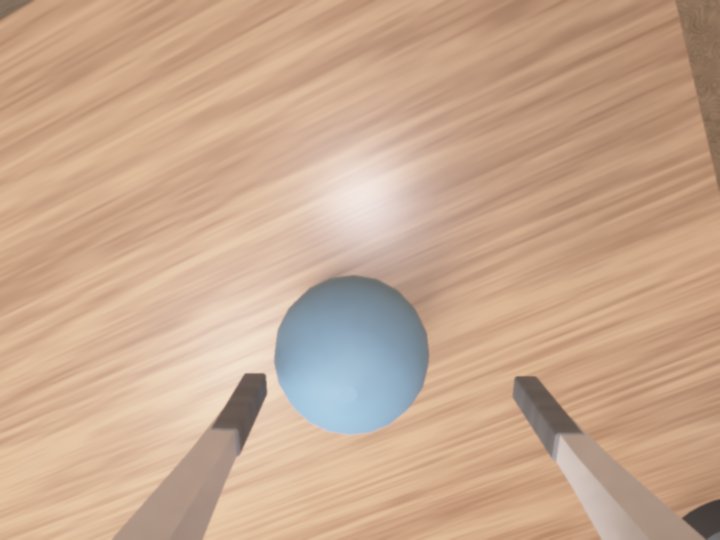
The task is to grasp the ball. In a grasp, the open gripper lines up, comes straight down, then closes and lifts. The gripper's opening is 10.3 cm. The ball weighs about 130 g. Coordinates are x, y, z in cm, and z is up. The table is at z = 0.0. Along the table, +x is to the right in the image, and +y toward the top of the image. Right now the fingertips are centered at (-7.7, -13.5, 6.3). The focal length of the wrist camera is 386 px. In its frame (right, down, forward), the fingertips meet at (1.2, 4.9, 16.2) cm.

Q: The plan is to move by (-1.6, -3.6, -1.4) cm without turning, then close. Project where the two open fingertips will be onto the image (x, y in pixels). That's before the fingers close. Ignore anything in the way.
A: (246, 436) and (461, 439)

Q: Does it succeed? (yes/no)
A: no
